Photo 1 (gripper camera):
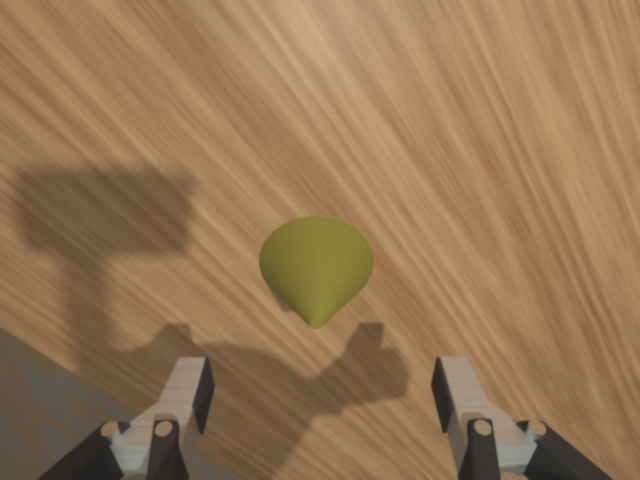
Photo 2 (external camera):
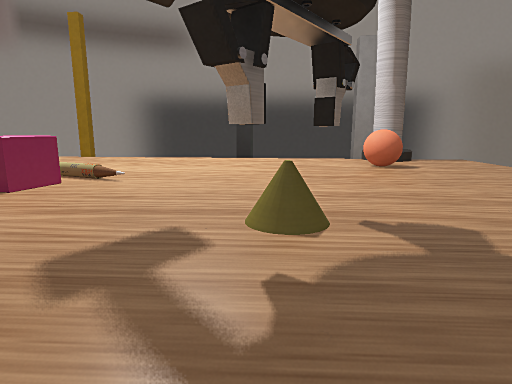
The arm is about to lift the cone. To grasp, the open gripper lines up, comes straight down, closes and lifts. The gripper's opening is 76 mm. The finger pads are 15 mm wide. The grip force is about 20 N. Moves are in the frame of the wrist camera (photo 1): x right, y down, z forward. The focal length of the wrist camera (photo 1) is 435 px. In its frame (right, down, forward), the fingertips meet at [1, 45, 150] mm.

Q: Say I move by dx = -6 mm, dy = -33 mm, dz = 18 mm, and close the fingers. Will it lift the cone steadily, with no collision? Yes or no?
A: No

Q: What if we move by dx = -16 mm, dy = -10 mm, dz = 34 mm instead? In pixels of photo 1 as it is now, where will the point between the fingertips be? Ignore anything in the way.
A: [283, 323]

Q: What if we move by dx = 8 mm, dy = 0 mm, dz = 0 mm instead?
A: [346, 371]
